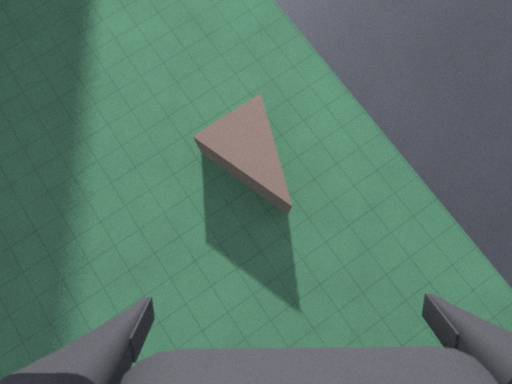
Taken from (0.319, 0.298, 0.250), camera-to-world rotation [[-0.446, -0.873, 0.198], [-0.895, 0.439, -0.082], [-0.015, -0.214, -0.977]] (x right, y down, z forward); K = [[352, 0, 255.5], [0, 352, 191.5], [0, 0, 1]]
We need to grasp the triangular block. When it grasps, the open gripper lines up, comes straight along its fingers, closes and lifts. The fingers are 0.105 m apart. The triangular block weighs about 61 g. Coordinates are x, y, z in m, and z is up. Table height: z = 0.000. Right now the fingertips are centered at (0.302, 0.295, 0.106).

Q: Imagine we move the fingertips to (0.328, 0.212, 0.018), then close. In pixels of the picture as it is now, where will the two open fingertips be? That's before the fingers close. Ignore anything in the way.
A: (290, 199) and (448, 197)

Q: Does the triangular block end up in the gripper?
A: No.
